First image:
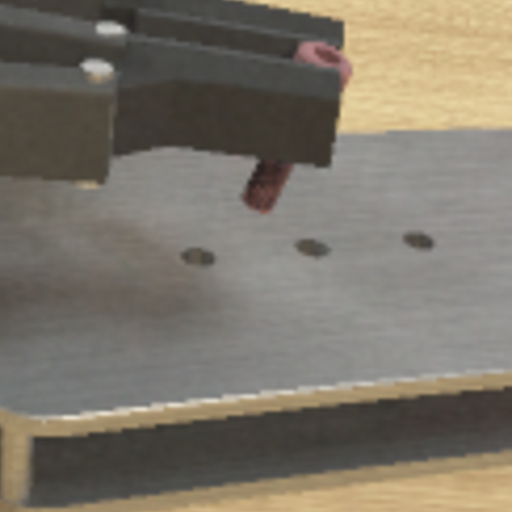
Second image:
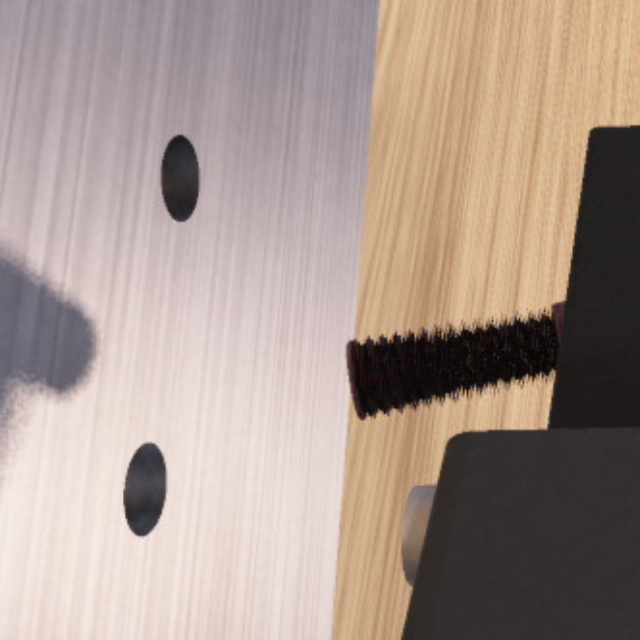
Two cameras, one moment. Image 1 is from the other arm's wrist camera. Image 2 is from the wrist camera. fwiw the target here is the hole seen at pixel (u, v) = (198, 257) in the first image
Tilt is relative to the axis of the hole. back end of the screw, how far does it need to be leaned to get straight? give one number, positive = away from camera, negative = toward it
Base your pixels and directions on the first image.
+4°
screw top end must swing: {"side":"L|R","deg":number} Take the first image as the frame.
{"side":"L","deg":15}
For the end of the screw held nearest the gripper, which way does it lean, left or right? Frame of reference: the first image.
right
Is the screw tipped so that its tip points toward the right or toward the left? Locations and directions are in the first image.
Its tip points toward the left.
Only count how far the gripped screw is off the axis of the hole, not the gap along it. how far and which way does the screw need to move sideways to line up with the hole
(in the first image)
8.7 mm left
